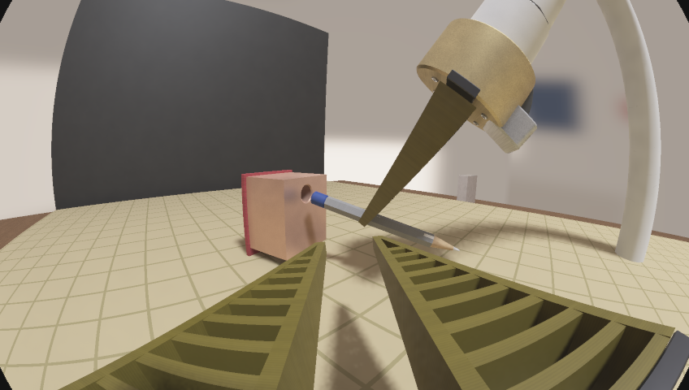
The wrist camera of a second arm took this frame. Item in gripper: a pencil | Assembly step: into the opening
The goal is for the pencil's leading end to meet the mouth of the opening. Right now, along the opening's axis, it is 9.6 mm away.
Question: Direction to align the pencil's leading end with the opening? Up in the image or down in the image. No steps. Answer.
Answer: up
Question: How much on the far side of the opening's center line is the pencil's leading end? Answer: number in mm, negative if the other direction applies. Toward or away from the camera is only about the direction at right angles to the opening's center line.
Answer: -3.6
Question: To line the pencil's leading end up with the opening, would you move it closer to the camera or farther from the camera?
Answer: farther
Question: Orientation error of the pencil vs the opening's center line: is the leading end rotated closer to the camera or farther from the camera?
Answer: closer
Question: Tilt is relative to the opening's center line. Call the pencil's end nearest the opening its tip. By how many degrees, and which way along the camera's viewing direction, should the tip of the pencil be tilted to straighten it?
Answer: 13° away from the camera
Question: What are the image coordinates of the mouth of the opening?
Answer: (306, 193)
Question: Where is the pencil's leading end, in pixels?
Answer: (313, 197)
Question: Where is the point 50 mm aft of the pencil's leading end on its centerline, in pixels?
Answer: (369, 218)
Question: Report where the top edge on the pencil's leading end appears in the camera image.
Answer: (314, 192)
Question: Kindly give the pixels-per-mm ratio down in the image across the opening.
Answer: 1.2
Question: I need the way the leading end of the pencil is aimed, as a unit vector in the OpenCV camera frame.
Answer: [-0.91, -0.33, 0.25]
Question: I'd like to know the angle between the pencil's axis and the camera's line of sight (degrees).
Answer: 69 degrees
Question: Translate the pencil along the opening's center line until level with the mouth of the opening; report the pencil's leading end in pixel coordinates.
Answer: (304, 195)
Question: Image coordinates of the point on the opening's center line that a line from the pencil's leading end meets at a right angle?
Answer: (315, 194)
